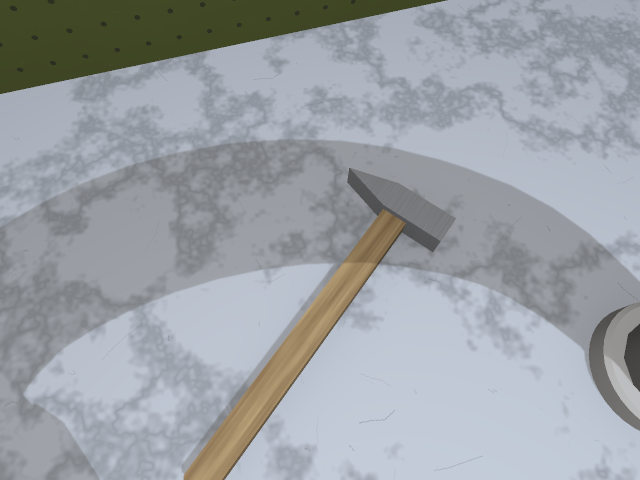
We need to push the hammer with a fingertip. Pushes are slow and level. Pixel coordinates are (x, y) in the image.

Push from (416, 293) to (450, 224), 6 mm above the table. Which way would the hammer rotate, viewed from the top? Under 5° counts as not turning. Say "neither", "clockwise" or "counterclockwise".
counterclockwise
